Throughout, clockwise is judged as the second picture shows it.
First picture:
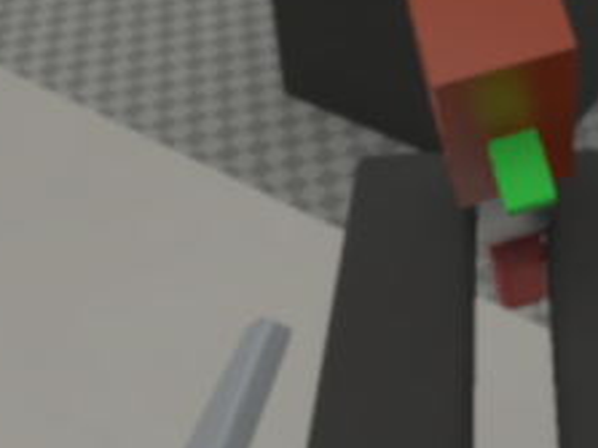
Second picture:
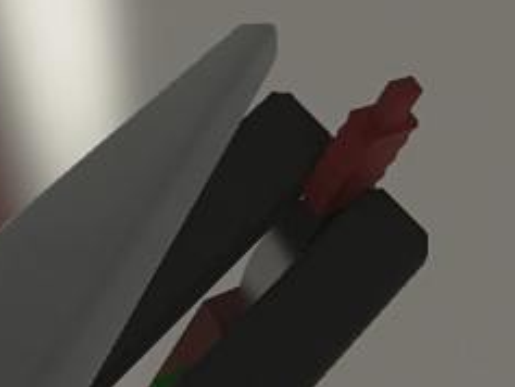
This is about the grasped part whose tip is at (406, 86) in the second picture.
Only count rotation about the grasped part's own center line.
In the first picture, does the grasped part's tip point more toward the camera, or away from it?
away
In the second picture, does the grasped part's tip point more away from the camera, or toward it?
toward
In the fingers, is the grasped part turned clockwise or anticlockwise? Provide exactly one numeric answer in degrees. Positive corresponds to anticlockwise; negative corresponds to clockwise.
-14
